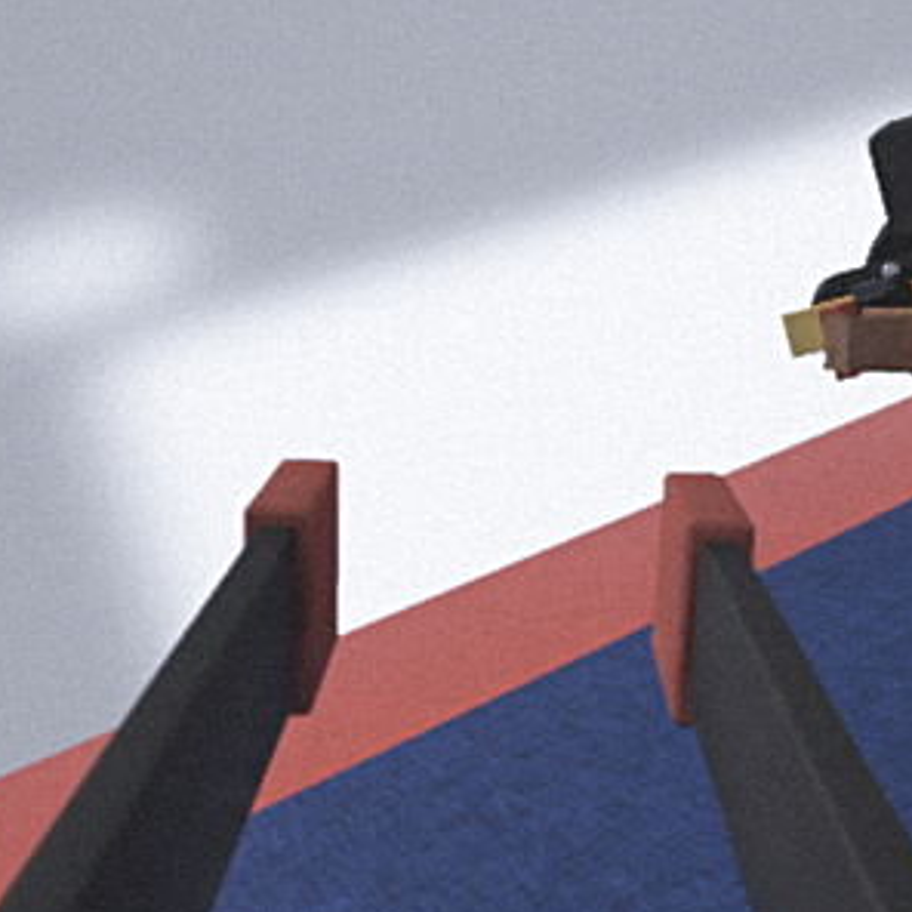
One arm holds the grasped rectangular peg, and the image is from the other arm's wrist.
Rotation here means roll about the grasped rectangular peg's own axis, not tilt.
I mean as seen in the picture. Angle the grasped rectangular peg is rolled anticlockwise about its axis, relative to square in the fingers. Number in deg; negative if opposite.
-15

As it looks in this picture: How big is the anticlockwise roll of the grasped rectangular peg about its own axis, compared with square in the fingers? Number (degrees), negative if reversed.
-15

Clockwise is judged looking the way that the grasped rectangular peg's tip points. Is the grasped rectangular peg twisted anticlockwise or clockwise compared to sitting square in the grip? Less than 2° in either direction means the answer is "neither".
anticlockwise
